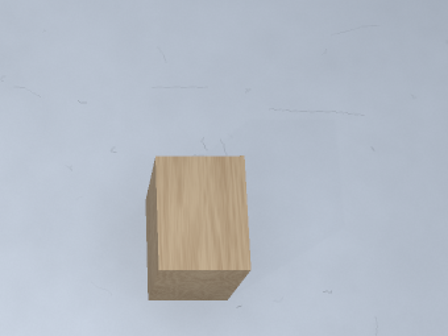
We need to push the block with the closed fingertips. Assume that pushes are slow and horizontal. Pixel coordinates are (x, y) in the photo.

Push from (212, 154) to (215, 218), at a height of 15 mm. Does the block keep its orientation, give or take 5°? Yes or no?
No
